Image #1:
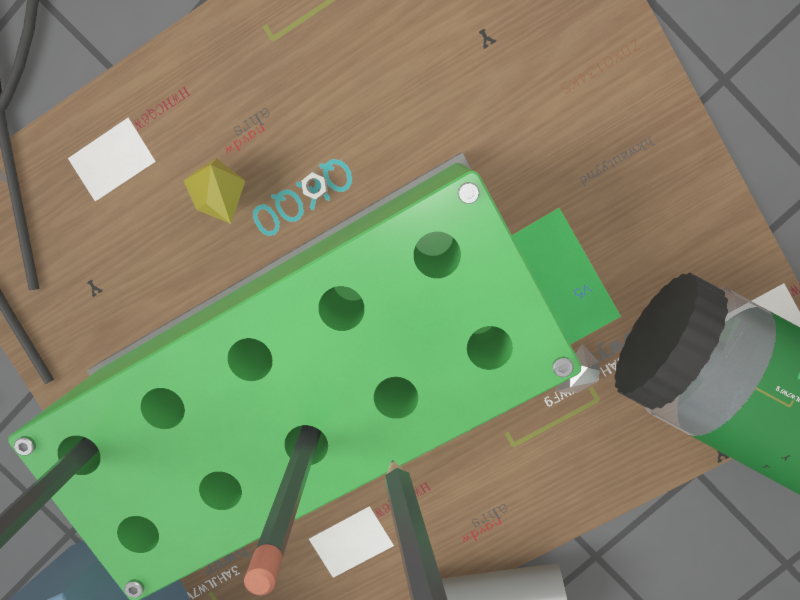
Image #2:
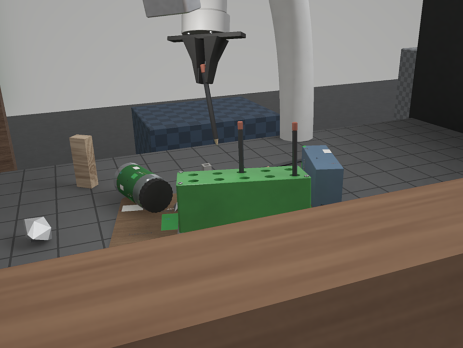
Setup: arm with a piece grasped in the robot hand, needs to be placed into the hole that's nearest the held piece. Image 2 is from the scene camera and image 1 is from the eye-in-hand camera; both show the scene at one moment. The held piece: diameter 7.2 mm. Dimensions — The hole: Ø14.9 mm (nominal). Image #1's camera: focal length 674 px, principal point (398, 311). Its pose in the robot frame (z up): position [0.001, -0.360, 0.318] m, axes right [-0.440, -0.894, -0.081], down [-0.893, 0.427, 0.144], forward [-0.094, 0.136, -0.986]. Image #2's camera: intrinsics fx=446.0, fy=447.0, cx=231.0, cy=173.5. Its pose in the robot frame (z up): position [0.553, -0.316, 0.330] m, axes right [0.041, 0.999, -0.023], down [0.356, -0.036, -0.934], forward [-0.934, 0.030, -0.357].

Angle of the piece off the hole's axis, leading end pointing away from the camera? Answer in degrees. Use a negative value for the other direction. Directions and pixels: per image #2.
-4
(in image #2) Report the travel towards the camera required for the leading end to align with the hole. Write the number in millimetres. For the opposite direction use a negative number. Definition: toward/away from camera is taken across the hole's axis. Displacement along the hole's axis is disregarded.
2.8
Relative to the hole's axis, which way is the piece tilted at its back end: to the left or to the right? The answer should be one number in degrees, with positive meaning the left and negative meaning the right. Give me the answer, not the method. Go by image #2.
8
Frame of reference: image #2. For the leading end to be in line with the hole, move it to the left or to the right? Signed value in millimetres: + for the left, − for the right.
1.5
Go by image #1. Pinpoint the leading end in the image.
(392, 461)
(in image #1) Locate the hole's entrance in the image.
(395, 397)
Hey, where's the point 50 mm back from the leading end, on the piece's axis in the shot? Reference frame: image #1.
(422, 574)
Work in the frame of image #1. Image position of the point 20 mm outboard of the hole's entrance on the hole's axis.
(394, 422)
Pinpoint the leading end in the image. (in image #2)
(217, 146)
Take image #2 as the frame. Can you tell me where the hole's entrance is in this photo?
(217, 173)
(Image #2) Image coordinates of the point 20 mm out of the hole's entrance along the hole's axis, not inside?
(216, 159)
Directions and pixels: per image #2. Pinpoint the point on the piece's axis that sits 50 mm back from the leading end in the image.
(211, 111)
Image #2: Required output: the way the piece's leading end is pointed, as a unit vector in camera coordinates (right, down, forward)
[0.17, 0.97, 0.18]
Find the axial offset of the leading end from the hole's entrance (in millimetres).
38.6 mm
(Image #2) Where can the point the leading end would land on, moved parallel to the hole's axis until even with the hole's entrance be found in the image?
(218, 172)
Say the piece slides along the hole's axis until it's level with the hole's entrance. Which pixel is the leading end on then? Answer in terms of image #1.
(395, 406)
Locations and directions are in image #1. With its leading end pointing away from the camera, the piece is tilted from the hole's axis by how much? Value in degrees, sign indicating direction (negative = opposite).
1
